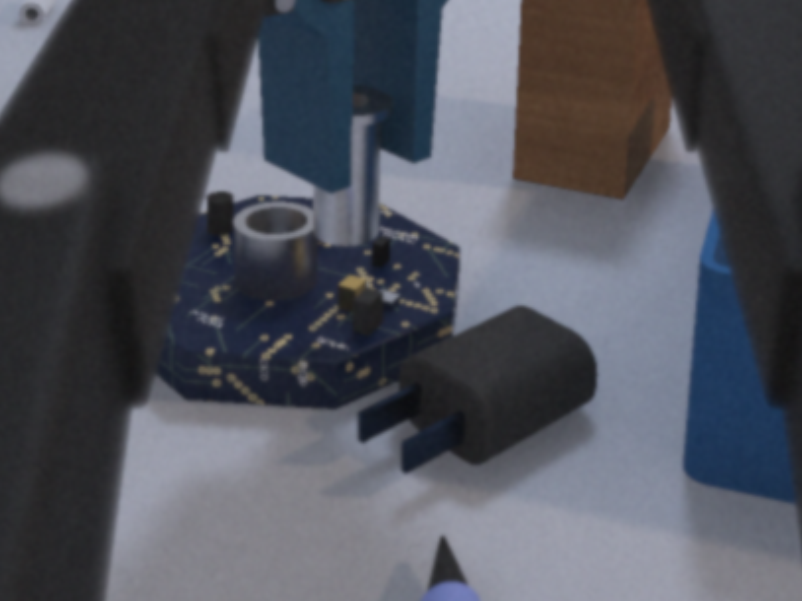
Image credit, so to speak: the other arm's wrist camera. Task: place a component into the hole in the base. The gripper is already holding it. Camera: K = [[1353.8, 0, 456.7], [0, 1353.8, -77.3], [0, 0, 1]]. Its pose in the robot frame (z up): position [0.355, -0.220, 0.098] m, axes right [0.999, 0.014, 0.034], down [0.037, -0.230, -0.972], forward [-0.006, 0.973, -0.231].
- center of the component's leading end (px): [346, 230]
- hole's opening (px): [276, 220]
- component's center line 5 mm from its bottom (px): [346, 209]
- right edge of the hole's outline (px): [307, 220]
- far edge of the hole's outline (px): [277, 206]
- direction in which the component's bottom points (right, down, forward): [-0.03, 0.97, 0.23]
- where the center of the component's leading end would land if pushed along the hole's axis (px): [345, 262]
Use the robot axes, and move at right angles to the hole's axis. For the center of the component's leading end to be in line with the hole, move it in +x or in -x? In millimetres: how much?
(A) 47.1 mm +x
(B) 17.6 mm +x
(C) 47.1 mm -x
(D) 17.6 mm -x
D
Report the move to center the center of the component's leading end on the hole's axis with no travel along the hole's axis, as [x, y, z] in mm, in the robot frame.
[-17.6, 19.0, 0.0]
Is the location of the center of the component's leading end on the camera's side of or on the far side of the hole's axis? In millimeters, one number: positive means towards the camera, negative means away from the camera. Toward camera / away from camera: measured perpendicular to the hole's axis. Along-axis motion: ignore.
20.8
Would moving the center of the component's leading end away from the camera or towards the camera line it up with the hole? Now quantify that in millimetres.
away, 20.8 mm
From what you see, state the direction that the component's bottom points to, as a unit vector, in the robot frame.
[0.00, 0.00, -1.00]
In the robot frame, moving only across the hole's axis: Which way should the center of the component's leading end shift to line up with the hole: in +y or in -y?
+y
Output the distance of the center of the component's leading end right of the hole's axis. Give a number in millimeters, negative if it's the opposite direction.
15.3
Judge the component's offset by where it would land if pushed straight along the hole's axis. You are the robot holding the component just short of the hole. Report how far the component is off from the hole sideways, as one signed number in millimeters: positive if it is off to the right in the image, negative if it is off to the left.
+15.3 mm
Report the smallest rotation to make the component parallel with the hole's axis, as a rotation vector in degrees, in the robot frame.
[0, 0, 0]
